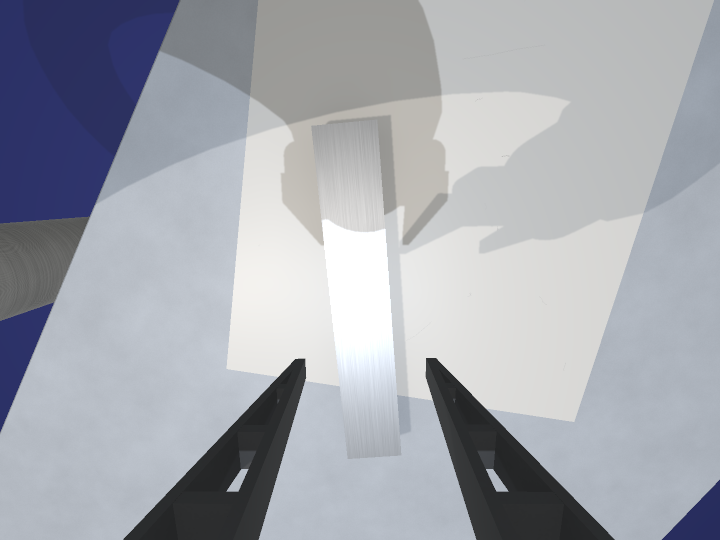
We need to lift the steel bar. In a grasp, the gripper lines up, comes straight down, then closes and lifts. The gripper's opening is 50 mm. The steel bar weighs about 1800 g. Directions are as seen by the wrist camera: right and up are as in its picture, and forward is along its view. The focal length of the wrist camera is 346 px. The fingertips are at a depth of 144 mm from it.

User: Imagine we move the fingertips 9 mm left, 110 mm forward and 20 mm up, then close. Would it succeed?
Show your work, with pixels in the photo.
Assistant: Open fingertips: [316, 298] and [384, 297]
Their height above the table: 9 mm
Way in: a finger hits the steel bar at [390, 308].
Answer: No.

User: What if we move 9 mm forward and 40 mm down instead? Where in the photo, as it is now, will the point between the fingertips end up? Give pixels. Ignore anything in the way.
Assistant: [365, 451]

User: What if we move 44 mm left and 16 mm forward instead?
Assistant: [269, 358]

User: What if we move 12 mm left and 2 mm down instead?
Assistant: [335, 373]

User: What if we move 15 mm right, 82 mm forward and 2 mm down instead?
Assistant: [386, 335]

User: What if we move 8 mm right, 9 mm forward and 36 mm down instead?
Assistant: [383, 443]

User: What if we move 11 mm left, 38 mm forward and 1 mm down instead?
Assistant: [343, 349]

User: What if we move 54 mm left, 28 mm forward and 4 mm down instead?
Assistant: [256, 359]

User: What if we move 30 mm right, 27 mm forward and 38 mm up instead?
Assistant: [426, 275]
